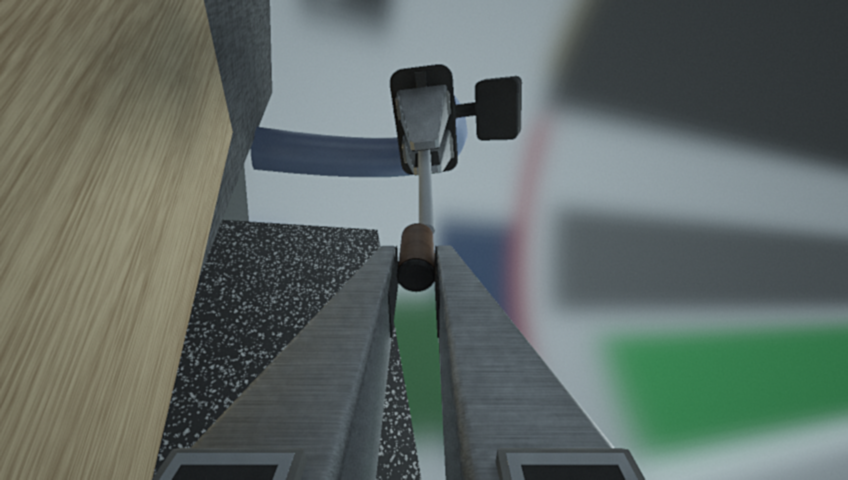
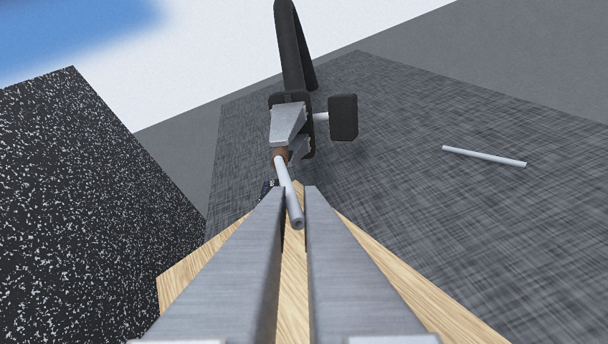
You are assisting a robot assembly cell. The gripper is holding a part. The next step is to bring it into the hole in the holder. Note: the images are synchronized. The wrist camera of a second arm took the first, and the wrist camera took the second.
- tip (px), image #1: (426, 230)
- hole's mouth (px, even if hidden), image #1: (417, 236)
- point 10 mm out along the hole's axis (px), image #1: (417, 226)
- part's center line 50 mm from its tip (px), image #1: (425, 177)
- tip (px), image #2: (278, 159)
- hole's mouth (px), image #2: (279, 162)
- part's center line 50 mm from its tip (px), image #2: (286, 184)
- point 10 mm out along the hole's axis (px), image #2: (278, 166)
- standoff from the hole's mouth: 5.7 mm
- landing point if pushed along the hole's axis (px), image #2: (278, 157)
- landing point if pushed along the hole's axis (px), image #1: (426, 236)
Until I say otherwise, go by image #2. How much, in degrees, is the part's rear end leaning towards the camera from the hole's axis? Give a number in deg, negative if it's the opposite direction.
2
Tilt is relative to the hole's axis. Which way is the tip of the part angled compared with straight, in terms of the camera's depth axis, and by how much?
Away from the camera, 2°
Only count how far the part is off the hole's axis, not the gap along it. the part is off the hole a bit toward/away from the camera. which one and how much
toward, 4.1 mm
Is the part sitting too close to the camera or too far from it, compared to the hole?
Too close
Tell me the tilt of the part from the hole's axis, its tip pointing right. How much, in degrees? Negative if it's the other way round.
-9
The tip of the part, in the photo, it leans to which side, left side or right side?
left
